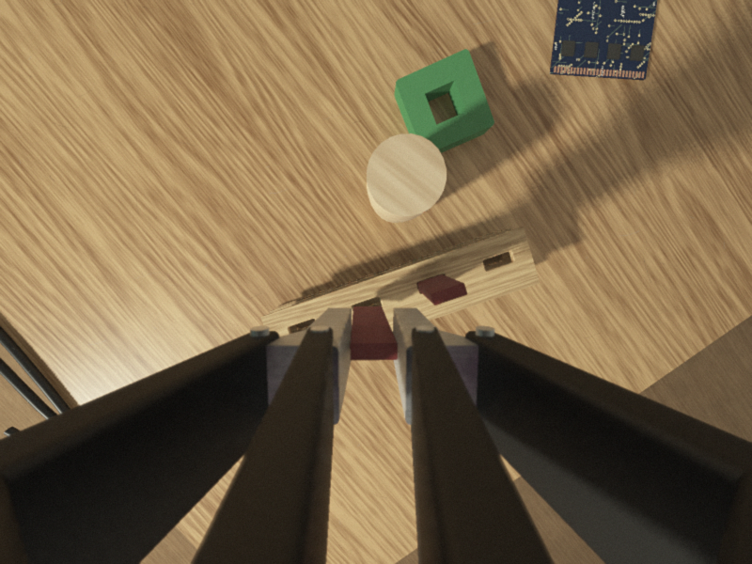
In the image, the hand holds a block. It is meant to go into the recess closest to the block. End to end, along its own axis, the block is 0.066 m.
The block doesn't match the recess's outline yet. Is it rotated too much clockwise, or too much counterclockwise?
It's rotated too much clockwise.

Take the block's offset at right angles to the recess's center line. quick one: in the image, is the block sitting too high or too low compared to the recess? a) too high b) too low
b

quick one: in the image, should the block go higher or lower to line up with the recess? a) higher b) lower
a

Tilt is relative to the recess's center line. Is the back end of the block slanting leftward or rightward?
It slants rightward.

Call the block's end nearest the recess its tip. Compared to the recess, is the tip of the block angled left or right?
Left.

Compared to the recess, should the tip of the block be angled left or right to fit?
Right.
